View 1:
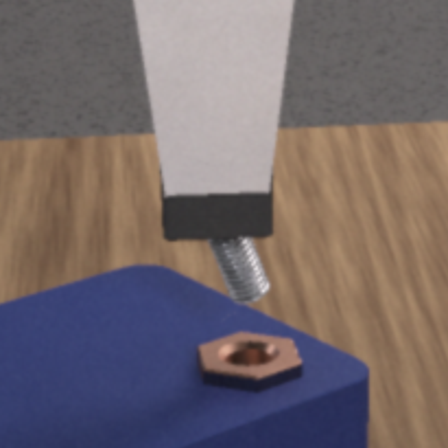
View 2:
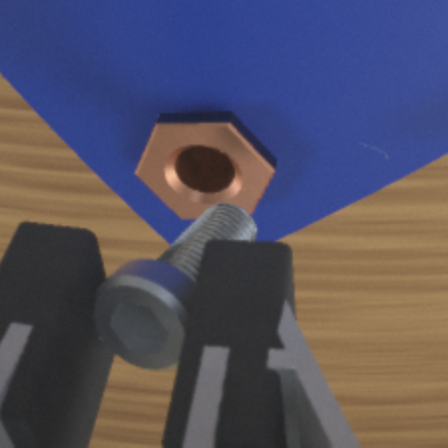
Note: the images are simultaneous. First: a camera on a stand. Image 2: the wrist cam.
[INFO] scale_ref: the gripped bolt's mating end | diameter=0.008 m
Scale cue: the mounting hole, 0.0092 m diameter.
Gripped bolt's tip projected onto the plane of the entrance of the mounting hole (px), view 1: (251, 341)
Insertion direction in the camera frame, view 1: [0.01, 0.90, 0.43]
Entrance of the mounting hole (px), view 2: (203, 175)
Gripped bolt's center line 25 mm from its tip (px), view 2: (151, 314)
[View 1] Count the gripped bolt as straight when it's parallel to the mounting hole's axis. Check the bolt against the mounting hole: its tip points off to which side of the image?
Right
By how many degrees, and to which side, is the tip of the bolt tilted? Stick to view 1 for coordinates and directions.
17° to the right
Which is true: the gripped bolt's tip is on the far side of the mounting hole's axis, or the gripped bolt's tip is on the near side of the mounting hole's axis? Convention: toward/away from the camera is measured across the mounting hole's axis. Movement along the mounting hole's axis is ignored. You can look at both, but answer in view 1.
Far side
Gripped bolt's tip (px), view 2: (230, 227)
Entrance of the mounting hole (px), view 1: (248, 353)
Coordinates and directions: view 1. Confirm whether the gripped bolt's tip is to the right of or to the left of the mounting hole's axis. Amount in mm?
Right, 0.5 mm
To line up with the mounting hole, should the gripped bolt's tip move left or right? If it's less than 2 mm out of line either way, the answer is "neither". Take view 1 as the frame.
neither
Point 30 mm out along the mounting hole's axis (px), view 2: (164, 328)
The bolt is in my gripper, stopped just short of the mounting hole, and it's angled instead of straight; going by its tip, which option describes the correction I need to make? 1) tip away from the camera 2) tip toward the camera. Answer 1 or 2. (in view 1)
2
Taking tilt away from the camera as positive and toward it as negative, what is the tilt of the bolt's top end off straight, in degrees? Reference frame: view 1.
-13°
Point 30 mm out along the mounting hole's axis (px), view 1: (245, 201)
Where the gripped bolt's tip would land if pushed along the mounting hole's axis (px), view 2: (239, 180)
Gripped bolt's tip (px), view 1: (250, 291)
